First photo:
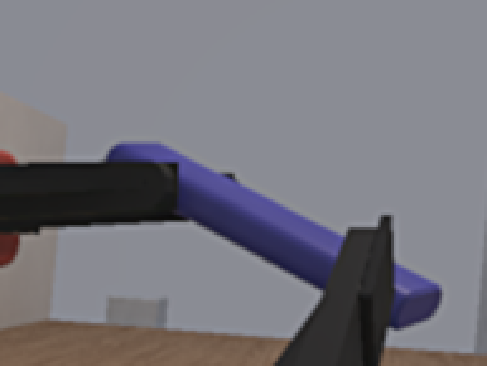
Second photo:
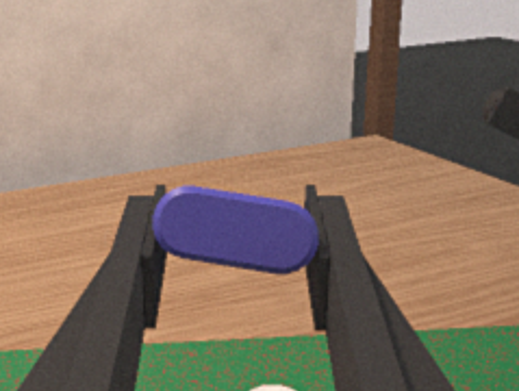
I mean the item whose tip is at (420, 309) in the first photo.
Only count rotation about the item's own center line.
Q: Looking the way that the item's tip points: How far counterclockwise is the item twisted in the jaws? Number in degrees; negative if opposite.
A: -9
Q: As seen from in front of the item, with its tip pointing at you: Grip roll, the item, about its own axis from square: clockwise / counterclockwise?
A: Counterclockwise
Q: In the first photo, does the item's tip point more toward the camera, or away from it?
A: Toward
